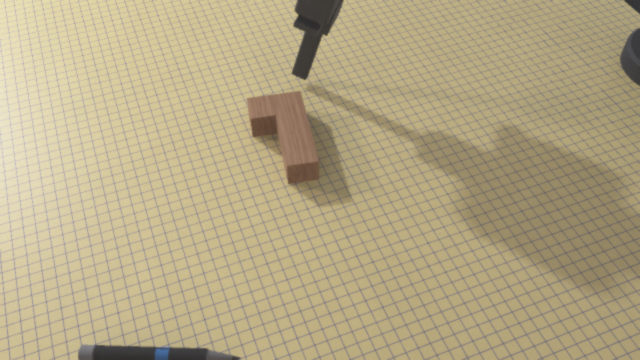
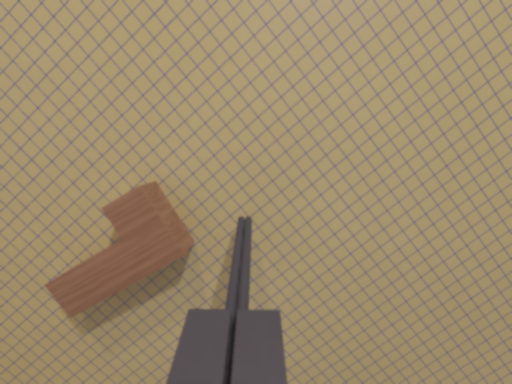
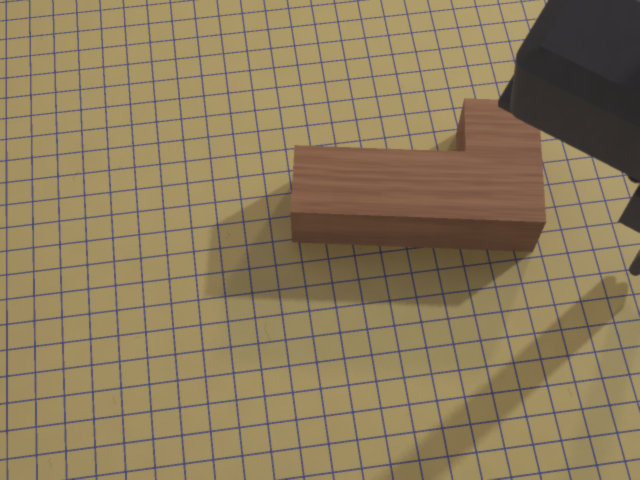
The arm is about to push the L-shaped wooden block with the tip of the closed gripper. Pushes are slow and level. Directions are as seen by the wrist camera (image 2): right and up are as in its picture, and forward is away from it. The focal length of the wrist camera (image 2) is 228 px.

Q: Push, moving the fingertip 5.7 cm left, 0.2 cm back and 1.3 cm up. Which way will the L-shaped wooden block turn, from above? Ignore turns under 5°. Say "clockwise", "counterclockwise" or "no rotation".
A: counterclockwise
